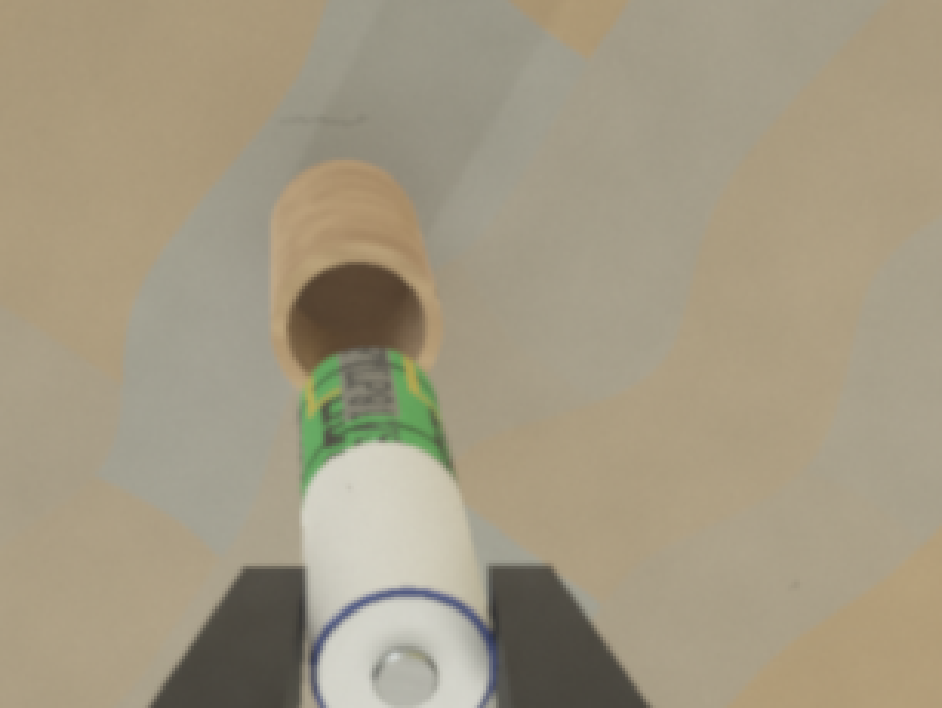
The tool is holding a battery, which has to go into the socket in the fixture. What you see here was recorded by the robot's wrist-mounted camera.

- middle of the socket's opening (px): [356, 329]
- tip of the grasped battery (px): [367, 412]
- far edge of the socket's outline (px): [365, 394]
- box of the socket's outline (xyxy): [287, 261, 426, 394]
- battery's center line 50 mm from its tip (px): [404, 673]
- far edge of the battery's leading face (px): [376, 476]
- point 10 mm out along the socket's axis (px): [361, 363]
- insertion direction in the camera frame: [-0.06, -0.50, 0.86]
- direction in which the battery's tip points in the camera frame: [-0.06, -0.50, 0.86]
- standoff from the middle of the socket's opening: 11.3 mm
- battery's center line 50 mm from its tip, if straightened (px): [402, 673]
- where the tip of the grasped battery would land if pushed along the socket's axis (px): [362, 371]

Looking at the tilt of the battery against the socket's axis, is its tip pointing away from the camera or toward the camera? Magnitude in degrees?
0 degrees

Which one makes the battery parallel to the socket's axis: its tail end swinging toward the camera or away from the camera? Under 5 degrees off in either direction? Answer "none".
none

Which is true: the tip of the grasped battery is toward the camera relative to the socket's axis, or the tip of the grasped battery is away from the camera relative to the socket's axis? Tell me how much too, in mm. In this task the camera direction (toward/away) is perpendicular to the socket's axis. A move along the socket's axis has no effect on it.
away, 4.8 mm

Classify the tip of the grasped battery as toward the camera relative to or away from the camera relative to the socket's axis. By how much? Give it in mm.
away, 4.8 mm

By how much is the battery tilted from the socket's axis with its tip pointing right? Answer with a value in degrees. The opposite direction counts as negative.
0
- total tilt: 0 degrees
